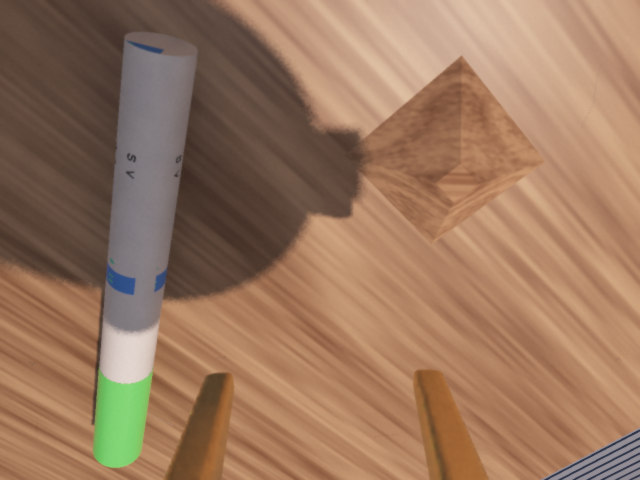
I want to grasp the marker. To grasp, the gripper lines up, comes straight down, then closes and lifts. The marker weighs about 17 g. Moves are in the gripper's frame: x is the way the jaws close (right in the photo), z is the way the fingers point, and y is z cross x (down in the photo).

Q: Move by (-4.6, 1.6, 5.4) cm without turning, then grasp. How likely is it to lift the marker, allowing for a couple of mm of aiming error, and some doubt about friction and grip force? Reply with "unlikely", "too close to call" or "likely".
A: unlikely

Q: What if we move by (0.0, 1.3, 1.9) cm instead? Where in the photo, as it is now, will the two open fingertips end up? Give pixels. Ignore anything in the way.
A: (247, 363) and (398, 360)

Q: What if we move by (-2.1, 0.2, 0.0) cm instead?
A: (130, 391) and (308, 388)

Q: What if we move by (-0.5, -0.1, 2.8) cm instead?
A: (226, 292) and (375, 290)

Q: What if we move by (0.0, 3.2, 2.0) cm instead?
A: (254, 417) and (393, 414)

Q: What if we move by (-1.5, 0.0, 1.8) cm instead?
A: (176, 324) and (335, 322)
